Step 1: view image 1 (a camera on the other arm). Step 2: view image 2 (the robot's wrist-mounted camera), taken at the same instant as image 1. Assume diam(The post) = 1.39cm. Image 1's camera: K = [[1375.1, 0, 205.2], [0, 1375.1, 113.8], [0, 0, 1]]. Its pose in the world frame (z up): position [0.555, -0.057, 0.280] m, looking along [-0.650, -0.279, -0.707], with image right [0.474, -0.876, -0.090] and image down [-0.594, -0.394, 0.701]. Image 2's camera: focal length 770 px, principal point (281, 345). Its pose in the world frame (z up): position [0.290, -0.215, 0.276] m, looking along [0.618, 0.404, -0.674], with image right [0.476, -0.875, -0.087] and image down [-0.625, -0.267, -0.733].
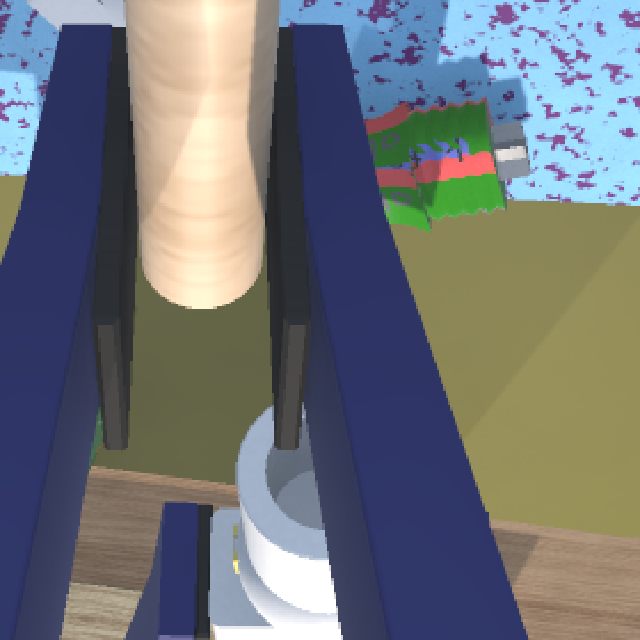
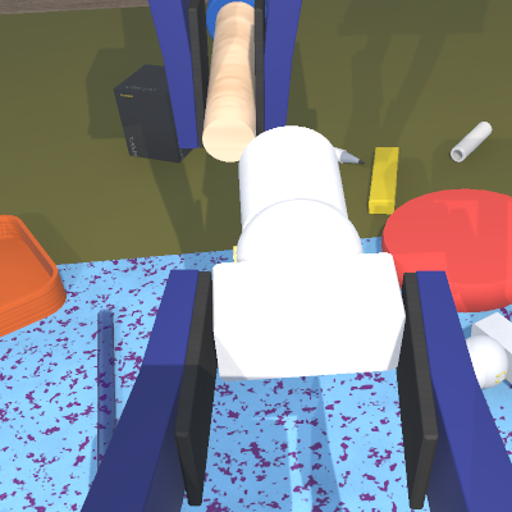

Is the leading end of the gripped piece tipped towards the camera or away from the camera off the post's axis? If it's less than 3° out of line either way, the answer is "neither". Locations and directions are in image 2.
neither

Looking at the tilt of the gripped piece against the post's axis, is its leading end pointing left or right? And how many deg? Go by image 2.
Left, 5°

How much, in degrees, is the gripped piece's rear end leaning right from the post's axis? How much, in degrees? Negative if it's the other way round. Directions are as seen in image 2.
5

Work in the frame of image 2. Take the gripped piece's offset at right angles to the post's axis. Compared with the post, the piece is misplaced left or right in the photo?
Right

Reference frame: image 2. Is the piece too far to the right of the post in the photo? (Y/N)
Y

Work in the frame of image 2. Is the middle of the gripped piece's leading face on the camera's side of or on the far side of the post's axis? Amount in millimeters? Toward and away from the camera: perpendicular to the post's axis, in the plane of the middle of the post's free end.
Camera's side, 15.0 mm
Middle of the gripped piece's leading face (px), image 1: (325, 471)
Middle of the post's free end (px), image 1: (201, 254)
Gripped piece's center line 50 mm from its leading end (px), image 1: (326, 592)
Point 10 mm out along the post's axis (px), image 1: (201, 297)
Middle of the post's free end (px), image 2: (228, 140)
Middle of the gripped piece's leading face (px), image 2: (288, 166)
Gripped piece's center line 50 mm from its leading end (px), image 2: (308, 339)
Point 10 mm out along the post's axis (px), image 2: (226, 164)
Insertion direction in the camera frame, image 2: [0.01, -0.78, 0.63]
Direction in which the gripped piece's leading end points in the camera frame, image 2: [-0.07, -0.79, 0.61]
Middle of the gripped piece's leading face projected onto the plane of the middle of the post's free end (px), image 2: (288, 93)
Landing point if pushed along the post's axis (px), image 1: (344, 367)

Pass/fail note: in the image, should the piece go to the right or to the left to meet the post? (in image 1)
To the left
